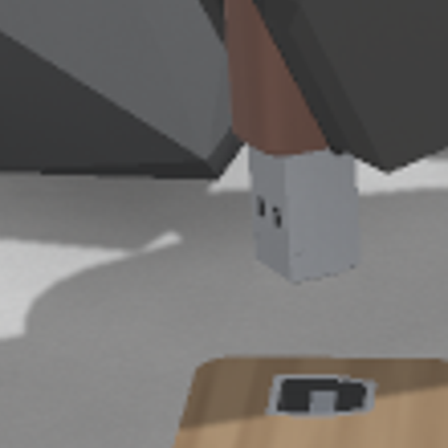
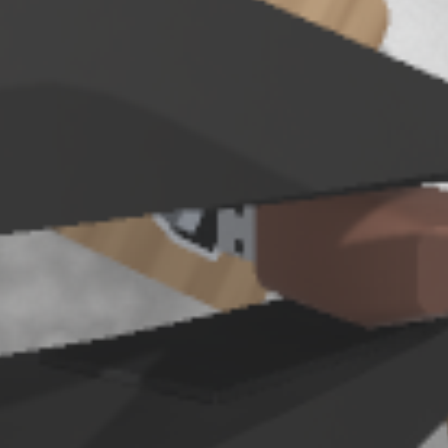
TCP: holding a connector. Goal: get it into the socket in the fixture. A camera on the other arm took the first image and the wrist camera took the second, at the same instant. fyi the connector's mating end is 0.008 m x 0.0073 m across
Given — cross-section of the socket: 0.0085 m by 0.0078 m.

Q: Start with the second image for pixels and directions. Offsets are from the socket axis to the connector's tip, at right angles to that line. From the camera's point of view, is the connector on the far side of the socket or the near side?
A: The far side
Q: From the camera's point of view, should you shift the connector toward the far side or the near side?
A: The near side
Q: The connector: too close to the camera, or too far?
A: Too far
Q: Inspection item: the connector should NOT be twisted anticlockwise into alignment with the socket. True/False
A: True
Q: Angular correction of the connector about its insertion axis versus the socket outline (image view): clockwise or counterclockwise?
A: clockwise
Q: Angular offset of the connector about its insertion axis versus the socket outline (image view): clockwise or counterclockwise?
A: counterclockwise
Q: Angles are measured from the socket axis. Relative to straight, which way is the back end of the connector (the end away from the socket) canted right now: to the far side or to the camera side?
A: Far side
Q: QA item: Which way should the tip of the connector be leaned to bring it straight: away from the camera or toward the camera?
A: The tip should be leaned 2° away from the camera.
